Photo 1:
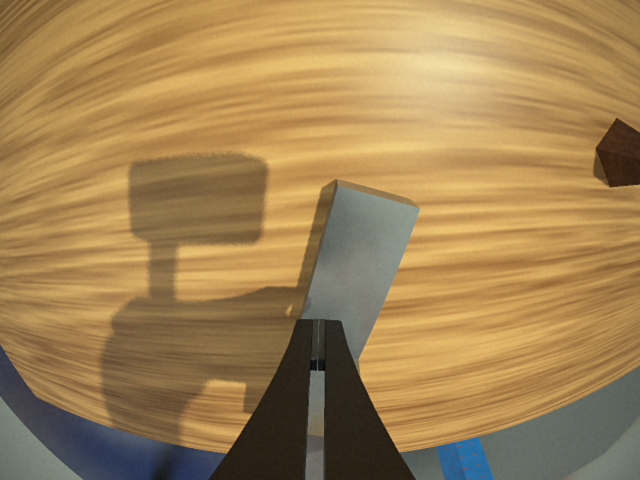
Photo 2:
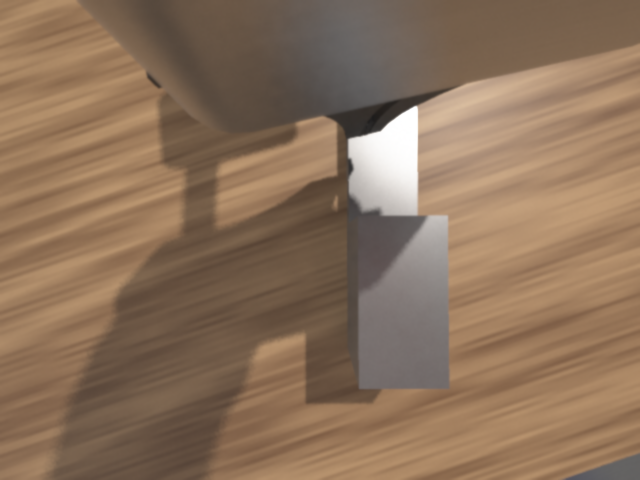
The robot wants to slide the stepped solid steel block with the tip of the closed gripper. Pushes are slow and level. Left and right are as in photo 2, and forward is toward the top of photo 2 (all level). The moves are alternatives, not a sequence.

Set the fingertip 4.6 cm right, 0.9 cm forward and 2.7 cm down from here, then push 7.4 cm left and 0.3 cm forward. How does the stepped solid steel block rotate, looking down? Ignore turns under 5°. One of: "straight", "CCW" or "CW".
CCW

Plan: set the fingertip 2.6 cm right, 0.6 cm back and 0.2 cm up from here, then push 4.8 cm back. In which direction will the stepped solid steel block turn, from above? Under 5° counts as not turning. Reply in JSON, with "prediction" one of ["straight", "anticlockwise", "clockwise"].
{"prediction": "clockwise"}
